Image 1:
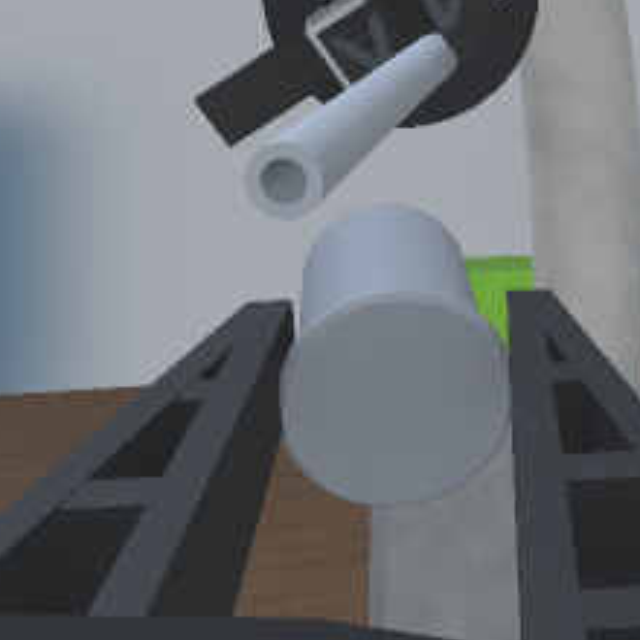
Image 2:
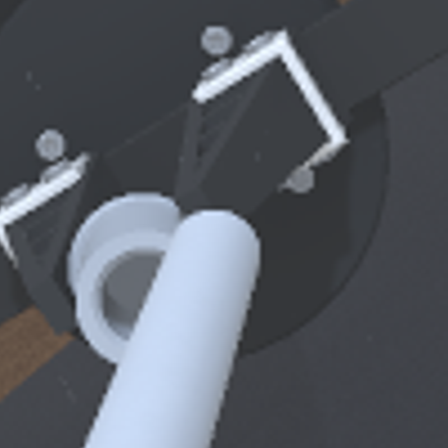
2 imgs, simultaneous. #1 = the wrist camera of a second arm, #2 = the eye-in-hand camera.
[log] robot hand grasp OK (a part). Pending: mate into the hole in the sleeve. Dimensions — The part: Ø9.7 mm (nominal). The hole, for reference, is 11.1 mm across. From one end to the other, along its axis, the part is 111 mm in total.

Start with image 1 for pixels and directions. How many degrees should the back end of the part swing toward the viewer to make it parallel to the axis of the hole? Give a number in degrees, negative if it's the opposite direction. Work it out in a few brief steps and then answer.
Leading end at (283, 181)
50 mm back along its center line: (373, 107)
If it were straight, that would be at (296, 85)
The difference has a component of 18.8 px away from the viewer
At about 5.95 px/mm, that's 18.8 / 5.95 = 3.2 mm
Its back end leans asin(3.2 / 50) = 4° that way, so its leading end points toward the viewer
=> 4
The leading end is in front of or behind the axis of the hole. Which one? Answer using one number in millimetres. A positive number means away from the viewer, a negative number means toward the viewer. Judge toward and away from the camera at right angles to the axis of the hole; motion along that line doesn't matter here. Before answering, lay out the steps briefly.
Leading end at (283, 181), hole at (385, 280)
Gap along the axis ≈ 24.0 mm
Pushed straight in, it lands at (274, 254)
Its miss has a component of 28.4 px toward the viewer
Scale that way ≈ 8.98 px/mm
Offset = 28.4 / 8.98 = 3.2 mm
=> -3.2
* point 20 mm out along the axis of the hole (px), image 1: (378, 215)
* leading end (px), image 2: (215, 253)
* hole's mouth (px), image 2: (145, 301)
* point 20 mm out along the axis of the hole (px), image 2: (147, 332)
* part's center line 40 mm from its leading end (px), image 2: (161, 408)
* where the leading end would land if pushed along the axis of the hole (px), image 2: (205, 224)
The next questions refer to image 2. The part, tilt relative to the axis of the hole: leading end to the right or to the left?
right
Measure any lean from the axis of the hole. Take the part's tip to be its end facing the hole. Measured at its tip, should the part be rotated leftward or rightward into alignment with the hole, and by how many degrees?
Leftward, 9°
